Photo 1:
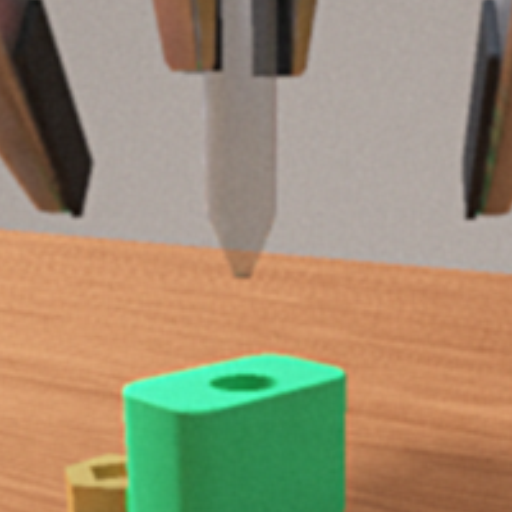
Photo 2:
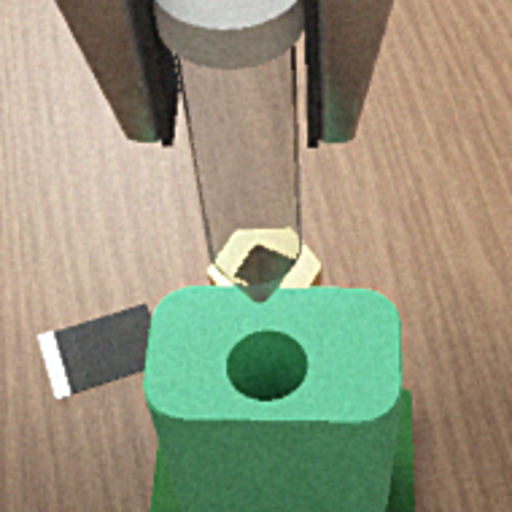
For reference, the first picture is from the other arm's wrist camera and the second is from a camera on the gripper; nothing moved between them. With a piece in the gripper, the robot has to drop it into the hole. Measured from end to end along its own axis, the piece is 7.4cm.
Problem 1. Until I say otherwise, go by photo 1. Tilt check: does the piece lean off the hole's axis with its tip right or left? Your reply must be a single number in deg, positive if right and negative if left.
0
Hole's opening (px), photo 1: (244, 382)
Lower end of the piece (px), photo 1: (242, 276)
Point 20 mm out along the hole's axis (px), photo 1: (243, 304)
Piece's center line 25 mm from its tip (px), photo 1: (240, 172)
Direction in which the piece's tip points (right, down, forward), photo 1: [-0.02, 0.96, 0.28]
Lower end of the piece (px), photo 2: (259, 294)
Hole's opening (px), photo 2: (267, 365)
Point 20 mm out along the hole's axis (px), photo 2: (261, 314)
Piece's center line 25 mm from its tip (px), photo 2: (251, 211)
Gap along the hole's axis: 27 mm
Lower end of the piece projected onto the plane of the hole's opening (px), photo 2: (267, 365)
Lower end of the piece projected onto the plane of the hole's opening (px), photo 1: (244, 382)
